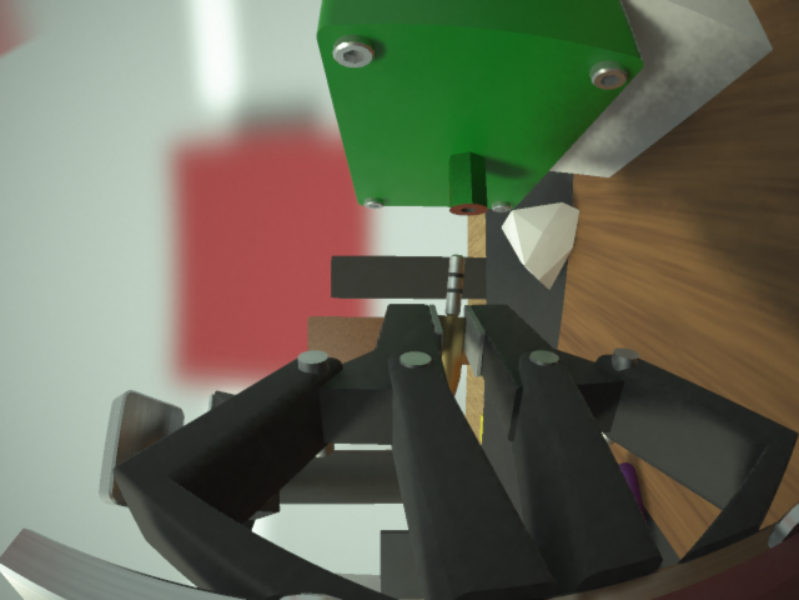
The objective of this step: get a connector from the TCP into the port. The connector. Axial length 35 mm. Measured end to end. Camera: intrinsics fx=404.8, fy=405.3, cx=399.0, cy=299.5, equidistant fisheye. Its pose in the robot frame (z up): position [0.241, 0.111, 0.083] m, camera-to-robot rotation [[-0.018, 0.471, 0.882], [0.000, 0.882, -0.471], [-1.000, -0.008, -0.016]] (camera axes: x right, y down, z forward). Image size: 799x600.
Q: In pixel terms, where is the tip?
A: [457, 255]
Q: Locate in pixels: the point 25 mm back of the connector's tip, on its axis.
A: [447, 363]
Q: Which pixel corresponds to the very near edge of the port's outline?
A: [468, 207]
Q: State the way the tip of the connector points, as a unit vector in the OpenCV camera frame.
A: [0.10, -1.00, 0.01]
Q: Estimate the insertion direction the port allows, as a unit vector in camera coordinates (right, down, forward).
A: [0.01, -1.00, 0.09]
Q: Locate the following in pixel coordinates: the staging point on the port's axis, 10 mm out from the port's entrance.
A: [469, 250]
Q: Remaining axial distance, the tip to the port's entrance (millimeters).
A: 11.4 mm
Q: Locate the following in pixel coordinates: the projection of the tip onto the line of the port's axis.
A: [469, 256]
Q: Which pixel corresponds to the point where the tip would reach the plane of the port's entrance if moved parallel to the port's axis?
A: [456, 208]
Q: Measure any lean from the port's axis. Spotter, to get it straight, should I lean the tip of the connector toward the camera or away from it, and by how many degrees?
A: Away from the camera, 4°
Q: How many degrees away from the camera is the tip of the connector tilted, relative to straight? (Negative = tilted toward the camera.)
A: -4°
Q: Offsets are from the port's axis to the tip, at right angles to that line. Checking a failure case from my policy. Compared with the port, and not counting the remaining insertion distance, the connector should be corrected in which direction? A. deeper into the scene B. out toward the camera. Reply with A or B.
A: A
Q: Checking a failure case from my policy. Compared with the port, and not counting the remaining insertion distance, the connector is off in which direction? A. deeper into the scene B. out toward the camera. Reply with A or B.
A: B
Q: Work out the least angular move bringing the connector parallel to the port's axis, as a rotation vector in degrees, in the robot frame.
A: [-5, 2, 5]
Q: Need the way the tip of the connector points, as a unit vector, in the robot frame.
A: [-0.46, -0.88, -0.09]
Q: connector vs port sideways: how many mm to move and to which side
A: 2.8 mm, right
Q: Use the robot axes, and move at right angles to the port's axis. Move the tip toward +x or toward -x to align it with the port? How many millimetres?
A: +x, 1.0 mm
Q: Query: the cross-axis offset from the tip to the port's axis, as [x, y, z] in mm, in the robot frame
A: [1.0, -0.4, -3.0]
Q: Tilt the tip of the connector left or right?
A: Left
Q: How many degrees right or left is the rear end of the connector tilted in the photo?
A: 6° left.
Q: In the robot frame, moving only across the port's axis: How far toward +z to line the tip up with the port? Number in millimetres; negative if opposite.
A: -3.0
